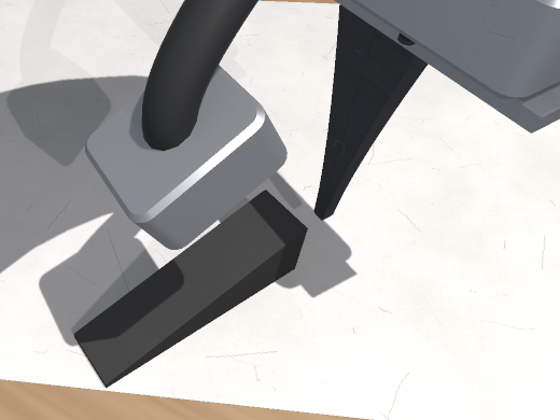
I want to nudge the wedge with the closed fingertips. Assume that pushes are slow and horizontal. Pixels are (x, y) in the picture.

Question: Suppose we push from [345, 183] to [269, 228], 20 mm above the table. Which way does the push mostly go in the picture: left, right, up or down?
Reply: left

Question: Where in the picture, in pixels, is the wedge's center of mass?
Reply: [215, 274]

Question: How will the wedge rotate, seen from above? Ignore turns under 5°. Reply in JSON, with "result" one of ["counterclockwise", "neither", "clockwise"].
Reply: {"result": "neither"}
